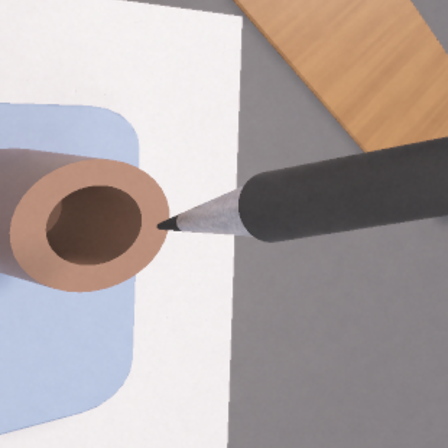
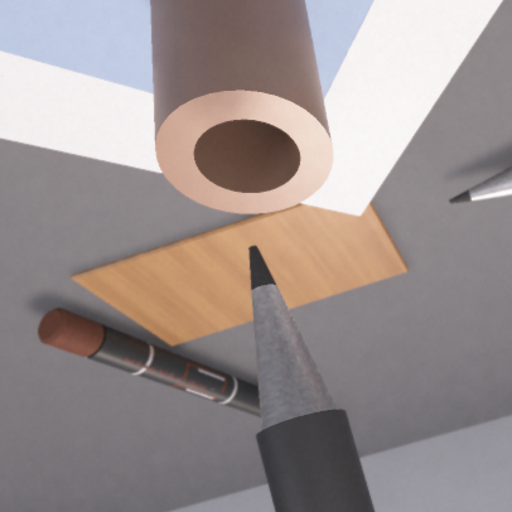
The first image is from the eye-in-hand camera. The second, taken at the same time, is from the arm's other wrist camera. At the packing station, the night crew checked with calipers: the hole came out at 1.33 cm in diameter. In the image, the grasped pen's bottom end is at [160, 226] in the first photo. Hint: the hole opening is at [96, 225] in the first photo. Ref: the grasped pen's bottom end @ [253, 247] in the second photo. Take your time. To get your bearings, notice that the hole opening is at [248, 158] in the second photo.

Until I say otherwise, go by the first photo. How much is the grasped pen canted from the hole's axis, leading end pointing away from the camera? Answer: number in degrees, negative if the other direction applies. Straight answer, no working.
-5
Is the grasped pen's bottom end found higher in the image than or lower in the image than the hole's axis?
higher
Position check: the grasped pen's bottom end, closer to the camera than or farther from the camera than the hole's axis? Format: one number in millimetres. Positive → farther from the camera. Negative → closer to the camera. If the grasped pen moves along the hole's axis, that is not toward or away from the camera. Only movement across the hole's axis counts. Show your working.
The first photo: leading end at [160, 226], hole at [96, 225]
The second photo: leading end at [253, 247], hole at [248, 158]
Let g be the gap along the axis, d the offset away from the first photo's camera, and s the offset downward in the first photo
s ≈ -1.8 mm
In the first photo it looks 7.9 mm out along the axis: 0.41 g + 0.91 d + 0.01 s = 7.9
In the second photo it looks 11.0 mm out along the axis: 0.71 g + 0.54 d - 0.45 s = 11.0
Solving: g = 11.8 mm, d = 3.4 mm
Final answer: +3.4
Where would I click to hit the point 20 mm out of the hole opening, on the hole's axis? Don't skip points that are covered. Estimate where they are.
[161, 238]
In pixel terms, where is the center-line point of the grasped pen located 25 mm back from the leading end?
[276, 206]
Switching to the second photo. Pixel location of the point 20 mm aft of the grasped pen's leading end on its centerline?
[293, 392]
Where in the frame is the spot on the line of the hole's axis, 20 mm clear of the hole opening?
[262, 282]
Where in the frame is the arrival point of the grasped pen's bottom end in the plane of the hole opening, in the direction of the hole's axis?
[245, 178]
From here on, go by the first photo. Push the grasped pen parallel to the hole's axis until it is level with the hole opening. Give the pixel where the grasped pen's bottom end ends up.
[122, 219]
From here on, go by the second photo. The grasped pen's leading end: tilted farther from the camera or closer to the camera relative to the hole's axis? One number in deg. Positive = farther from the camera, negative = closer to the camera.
-13
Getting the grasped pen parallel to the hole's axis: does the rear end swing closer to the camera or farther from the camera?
closer
